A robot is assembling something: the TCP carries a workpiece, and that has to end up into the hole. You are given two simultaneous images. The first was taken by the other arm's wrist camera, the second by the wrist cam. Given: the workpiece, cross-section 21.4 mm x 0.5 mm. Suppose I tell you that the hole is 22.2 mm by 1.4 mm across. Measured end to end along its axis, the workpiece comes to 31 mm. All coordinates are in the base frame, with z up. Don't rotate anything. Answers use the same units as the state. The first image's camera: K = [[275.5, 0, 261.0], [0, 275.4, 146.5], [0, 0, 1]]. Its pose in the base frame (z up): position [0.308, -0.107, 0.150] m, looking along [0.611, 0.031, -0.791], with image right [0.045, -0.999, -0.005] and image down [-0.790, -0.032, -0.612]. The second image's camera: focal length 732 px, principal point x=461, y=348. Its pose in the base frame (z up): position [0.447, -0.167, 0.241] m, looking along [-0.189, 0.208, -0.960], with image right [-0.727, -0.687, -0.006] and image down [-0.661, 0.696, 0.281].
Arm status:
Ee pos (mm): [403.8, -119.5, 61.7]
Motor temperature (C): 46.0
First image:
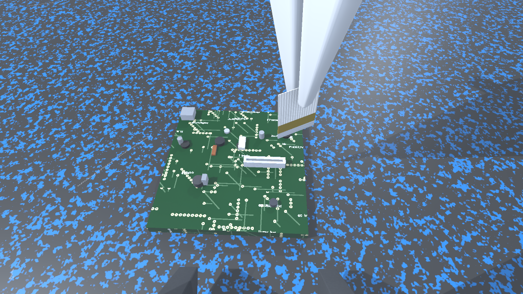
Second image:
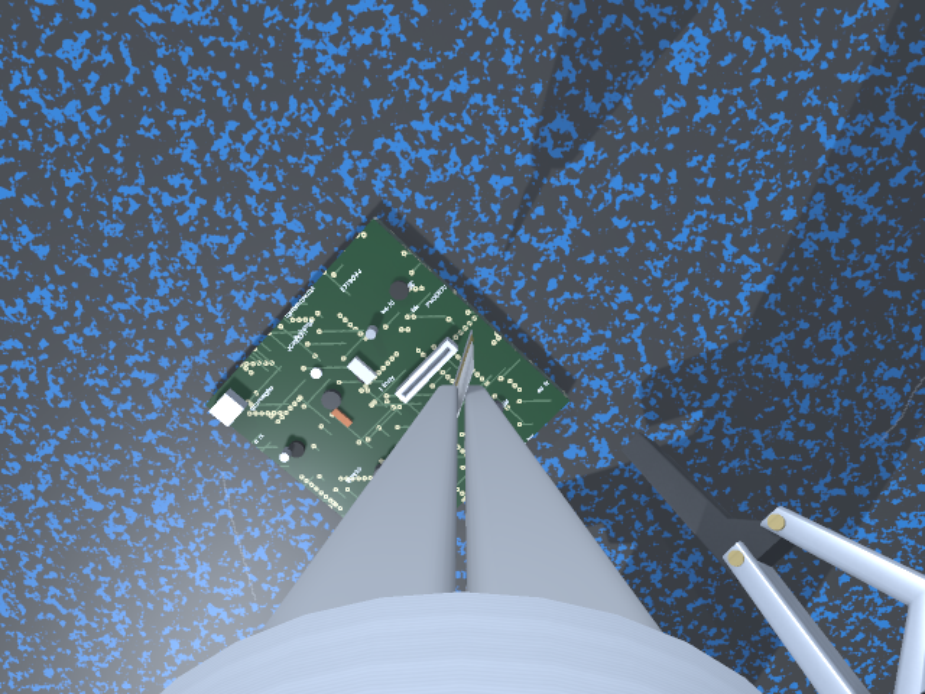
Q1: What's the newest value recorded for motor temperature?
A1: 46.0 C
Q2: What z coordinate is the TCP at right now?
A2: 61.7
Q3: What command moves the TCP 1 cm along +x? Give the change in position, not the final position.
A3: [10.0, 0.0, 0.0]
